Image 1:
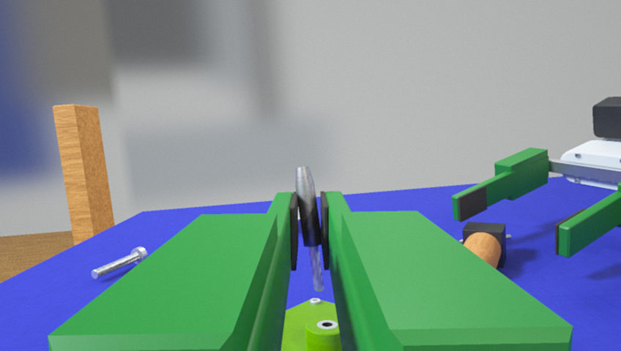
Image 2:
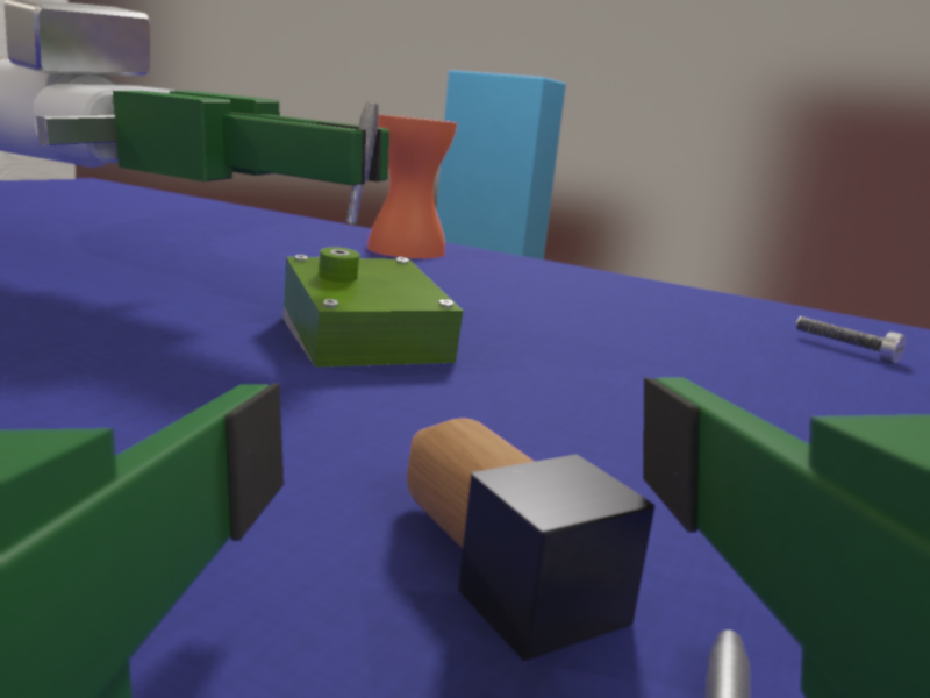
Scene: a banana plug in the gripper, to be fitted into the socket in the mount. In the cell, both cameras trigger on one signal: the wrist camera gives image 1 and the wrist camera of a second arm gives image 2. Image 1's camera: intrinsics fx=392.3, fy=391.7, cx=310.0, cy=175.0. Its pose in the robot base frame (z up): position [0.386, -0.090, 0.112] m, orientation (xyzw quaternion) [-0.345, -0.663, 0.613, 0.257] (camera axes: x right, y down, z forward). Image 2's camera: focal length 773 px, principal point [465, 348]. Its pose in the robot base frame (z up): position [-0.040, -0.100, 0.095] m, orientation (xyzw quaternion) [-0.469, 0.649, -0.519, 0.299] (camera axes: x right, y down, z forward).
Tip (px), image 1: [319, 290]
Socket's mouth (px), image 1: [327, 324]
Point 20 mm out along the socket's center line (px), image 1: [326, 273]
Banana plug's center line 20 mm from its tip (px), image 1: [312, 239]
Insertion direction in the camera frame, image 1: [0.02, 1.00, 0.04]
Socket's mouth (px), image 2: [339, 252]
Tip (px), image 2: [351, 223]
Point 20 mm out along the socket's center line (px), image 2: [343, 205]
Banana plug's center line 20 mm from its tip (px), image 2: [359, 175]
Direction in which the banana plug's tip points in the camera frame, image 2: [-0.21, 0.94, 0.28]
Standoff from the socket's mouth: 13 mm
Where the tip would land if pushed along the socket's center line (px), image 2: [348, 252]
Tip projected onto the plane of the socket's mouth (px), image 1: [320, 321]
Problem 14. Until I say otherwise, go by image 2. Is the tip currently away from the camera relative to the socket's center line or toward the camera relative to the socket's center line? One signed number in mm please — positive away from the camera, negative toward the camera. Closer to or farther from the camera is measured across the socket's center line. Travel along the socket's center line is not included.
1
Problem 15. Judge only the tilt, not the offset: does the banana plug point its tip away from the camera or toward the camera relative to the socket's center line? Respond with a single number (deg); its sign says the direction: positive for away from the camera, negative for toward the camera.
-5
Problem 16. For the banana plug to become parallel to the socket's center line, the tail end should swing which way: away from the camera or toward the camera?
Toward
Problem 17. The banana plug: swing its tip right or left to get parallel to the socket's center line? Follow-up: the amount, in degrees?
5 deg right
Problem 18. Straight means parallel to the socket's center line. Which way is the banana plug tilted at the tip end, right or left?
Left
